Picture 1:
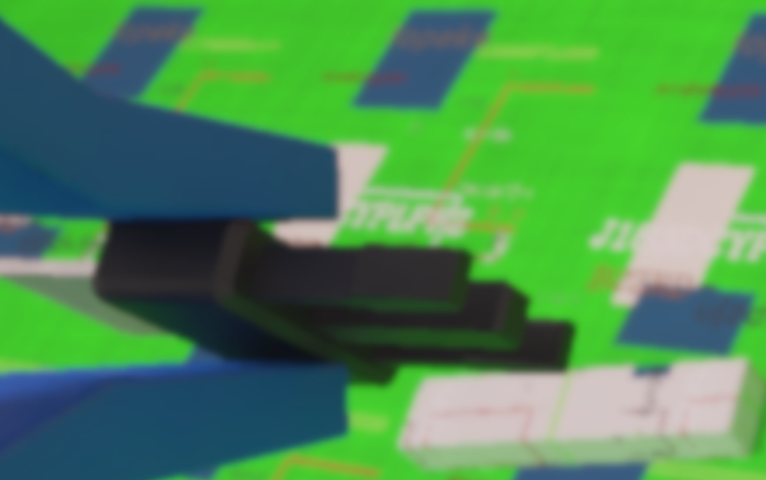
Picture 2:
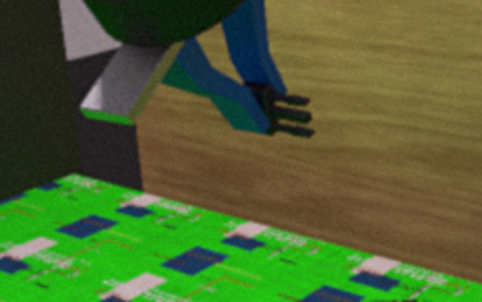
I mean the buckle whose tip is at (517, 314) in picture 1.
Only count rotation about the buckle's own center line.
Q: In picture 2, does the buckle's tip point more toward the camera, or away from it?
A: toward
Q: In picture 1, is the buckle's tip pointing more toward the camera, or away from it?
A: toward
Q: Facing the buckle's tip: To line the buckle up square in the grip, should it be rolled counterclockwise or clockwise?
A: counterclockwise
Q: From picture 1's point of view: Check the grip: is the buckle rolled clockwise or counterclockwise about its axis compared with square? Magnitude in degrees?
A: clockwise, 22°
